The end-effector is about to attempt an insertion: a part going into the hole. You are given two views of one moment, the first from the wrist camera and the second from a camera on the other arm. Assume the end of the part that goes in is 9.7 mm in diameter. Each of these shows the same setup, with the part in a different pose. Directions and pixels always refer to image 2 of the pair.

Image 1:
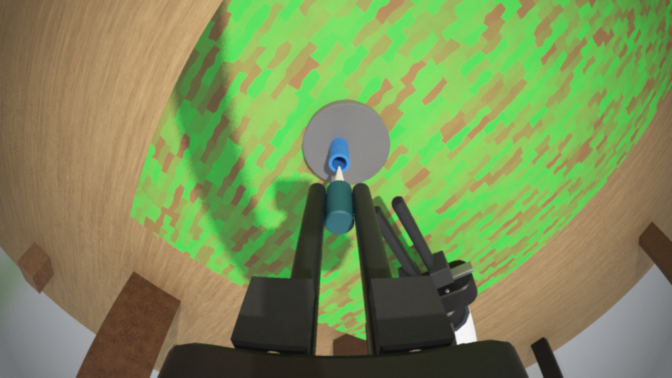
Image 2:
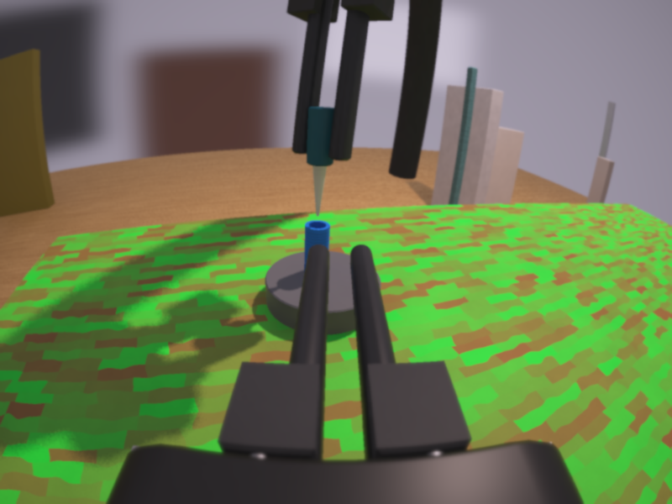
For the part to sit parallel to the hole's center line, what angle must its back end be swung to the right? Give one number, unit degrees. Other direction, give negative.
0.1

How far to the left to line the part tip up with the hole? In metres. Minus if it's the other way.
-0.0002
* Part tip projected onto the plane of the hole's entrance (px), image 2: (317, 225)

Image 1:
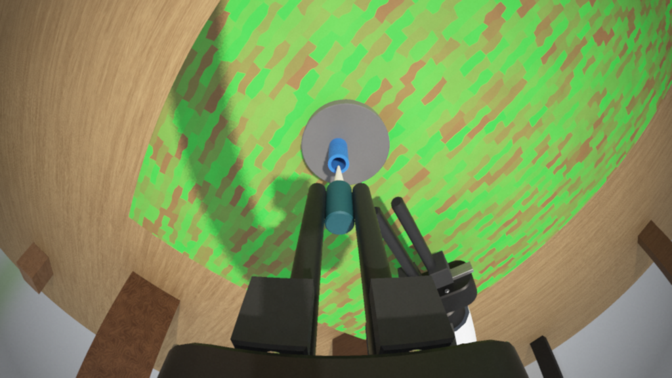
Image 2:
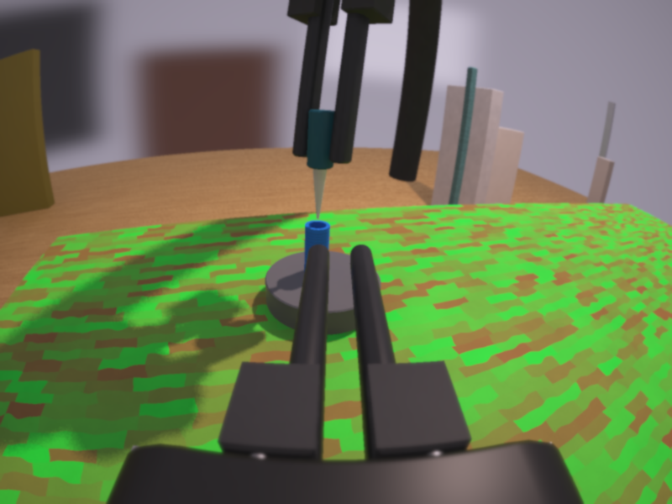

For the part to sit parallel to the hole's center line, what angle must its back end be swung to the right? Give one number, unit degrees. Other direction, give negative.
0.0

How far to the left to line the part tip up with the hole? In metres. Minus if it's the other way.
0.0000
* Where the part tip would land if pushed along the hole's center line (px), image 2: (317, 224)

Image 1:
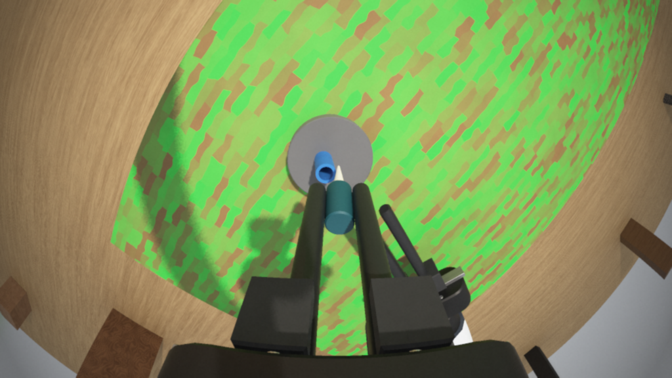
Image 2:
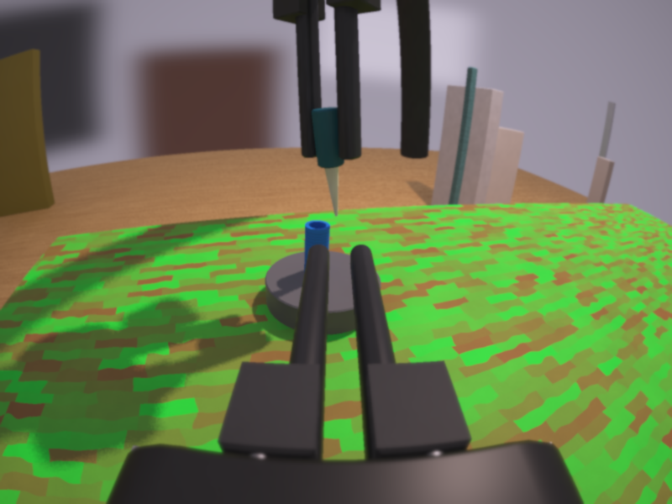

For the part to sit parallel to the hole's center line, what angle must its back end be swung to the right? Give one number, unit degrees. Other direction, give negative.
8.8

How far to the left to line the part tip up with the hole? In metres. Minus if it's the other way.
0.0127
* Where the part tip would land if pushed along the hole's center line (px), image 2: (335, 225)

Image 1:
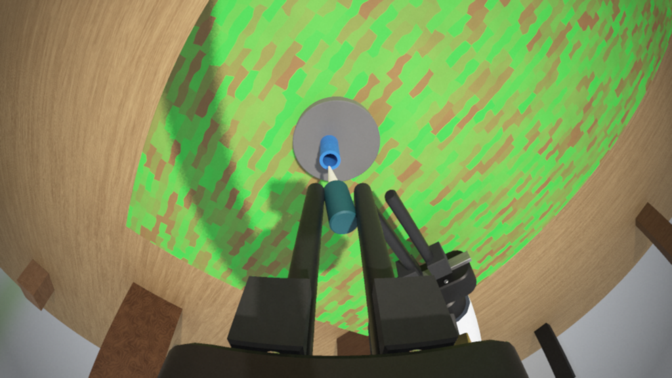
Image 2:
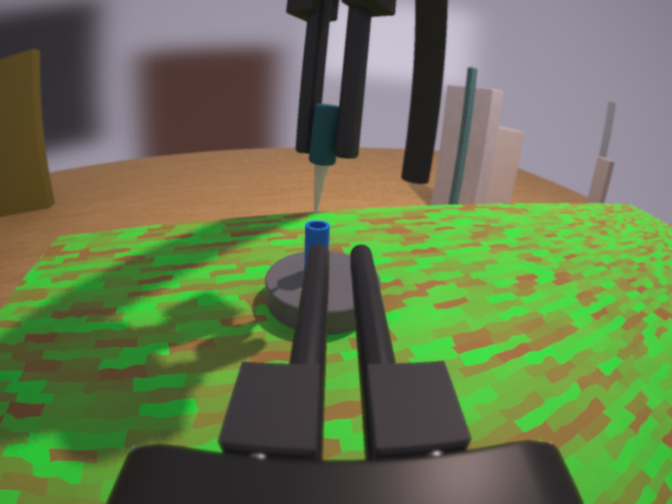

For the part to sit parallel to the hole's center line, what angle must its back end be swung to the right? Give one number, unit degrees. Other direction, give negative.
-4.6

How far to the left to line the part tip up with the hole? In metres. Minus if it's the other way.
-0.0019
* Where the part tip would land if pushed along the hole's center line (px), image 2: (314, 225)

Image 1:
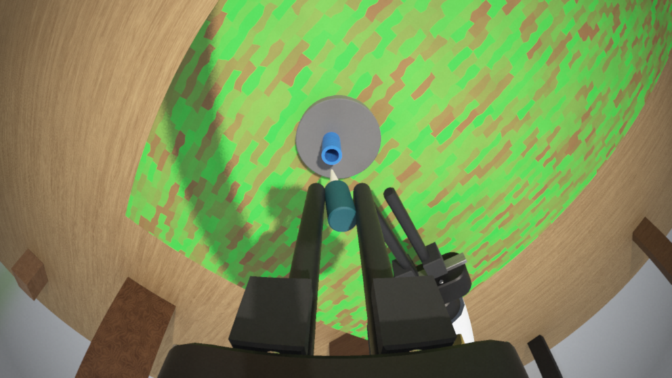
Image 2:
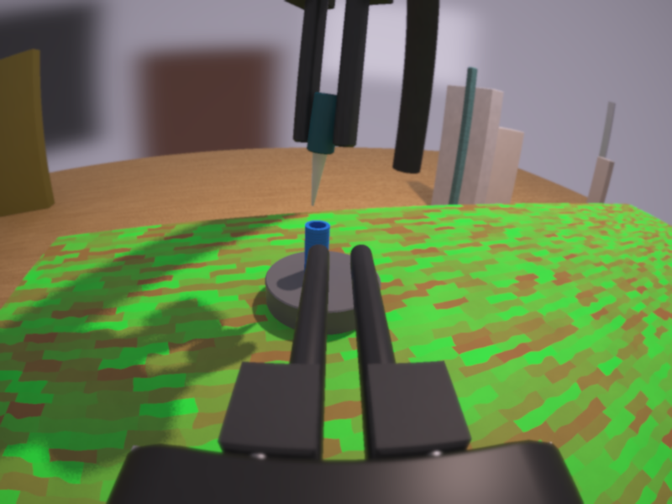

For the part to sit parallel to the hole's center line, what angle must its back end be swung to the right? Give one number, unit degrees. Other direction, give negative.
-5.5

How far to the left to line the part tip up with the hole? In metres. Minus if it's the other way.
-0.0039
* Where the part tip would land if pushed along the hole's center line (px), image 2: (311, 227)
